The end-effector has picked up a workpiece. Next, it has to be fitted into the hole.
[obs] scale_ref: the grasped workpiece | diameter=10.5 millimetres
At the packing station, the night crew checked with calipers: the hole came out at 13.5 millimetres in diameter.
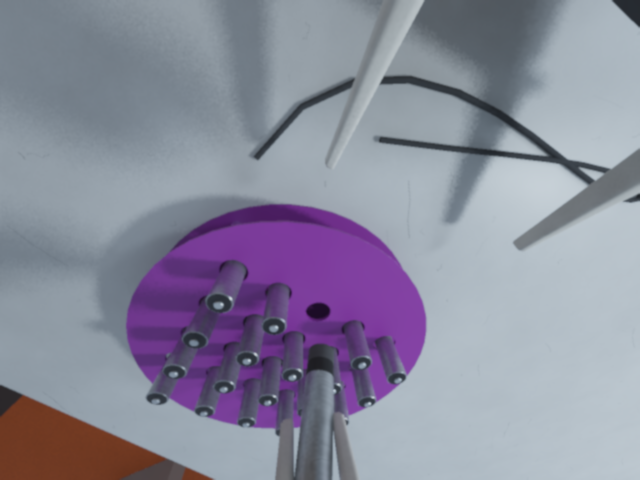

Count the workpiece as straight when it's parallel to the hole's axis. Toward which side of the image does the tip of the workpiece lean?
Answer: Right
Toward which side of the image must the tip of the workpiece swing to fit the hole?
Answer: Left
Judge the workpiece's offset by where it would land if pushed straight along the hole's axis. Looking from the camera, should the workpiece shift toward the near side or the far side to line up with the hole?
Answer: Far side
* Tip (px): [321, 350]
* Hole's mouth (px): [318, 312]
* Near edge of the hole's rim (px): [317, 302]
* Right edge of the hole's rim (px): [330, 310]
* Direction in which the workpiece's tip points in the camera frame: [0.06, -0.48, 0.88]
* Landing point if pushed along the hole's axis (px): [317, 304]
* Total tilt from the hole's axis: 7.3°
